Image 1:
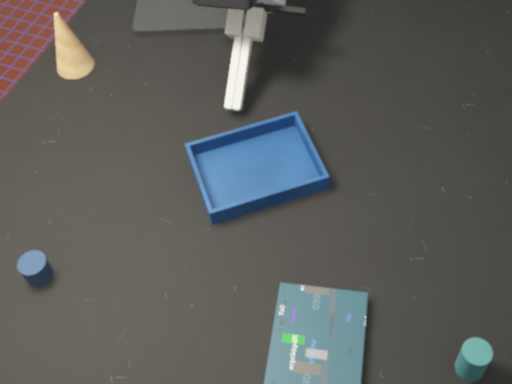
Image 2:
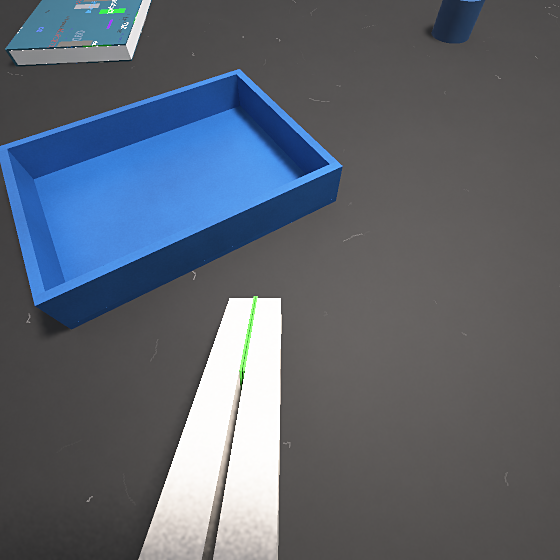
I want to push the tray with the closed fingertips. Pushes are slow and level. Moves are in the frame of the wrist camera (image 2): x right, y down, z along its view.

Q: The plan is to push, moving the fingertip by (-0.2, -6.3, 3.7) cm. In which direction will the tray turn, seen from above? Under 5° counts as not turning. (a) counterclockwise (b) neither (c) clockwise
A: a

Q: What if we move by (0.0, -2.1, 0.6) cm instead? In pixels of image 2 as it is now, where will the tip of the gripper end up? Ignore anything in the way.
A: (257, 254)

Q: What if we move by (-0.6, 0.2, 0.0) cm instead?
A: (240, 316)

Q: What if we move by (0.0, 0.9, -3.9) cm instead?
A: (244, 366)
